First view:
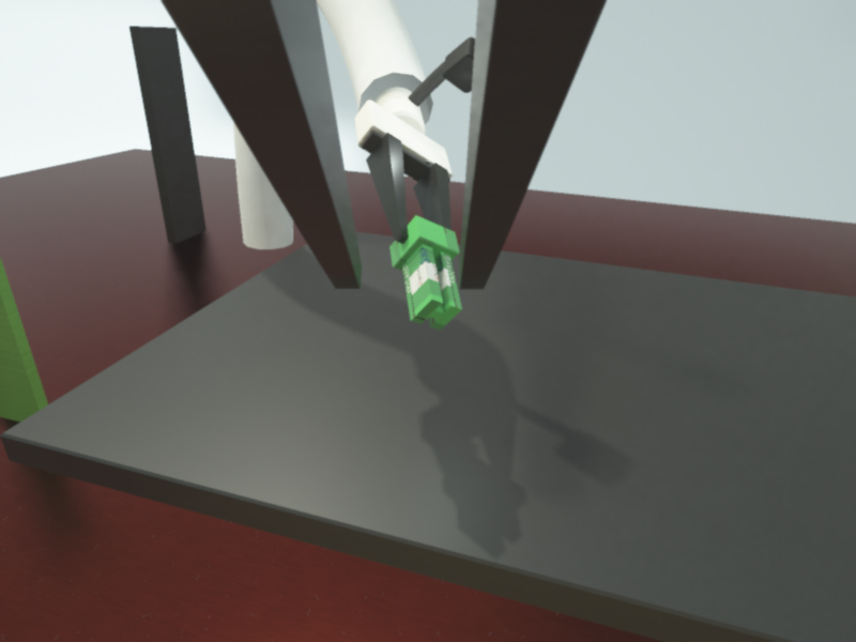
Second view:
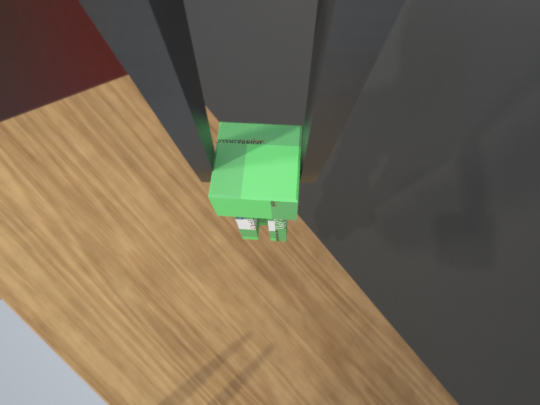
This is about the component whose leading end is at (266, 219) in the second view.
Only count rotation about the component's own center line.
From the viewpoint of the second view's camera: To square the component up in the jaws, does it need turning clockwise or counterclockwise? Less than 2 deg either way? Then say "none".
counterclockwise
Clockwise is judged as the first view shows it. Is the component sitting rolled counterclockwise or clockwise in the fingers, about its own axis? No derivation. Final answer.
counterclockwise
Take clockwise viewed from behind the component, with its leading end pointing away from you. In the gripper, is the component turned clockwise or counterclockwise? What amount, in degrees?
clockwise, 4.2 deg
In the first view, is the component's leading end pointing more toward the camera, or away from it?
toward
